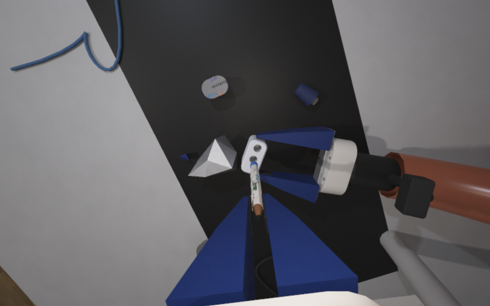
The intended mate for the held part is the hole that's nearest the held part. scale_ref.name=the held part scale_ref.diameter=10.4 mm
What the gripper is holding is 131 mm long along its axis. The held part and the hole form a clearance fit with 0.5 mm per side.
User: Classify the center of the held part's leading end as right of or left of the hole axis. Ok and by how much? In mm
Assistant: 0 mm
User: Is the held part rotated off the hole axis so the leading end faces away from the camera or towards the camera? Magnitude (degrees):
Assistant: 0 degrees
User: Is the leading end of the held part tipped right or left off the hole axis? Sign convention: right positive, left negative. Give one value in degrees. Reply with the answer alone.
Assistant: 0
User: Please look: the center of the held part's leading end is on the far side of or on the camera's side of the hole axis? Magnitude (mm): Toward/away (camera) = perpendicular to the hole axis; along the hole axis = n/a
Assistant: 0 mm
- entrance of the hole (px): [253, 159]
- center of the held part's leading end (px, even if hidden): [253, 164]
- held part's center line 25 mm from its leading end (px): [254, 171]
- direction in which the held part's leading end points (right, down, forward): [0.00, -0.26, 0.97]
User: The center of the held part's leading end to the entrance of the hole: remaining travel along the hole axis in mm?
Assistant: Hard to tell at this size: probably 2 to 35 mm. A closer look would settle it.
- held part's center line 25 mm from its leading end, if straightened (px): [254, 171]
